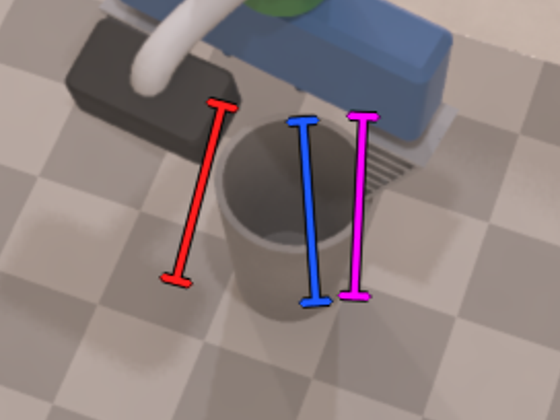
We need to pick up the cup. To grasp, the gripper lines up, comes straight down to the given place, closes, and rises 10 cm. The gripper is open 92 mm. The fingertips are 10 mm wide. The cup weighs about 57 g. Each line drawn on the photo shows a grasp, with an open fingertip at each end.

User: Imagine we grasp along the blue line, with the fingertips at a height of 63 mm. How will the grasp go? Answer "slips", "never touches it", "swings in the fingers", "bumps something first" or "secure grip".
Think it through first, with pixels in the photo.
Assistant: Open fingertips: (302, 121) and (315, 301)
Way in: clear.
The fingers overlap it by 28 mm from their tips.
Width at the pads: 68 mm
Once gripped, the pads press on it head-on.
Weight: about 57 g
Center of mass: (290, 232), 8 mm horizontally from the middle of where it's gripped
The pads can hold that.
Answer: secure grip
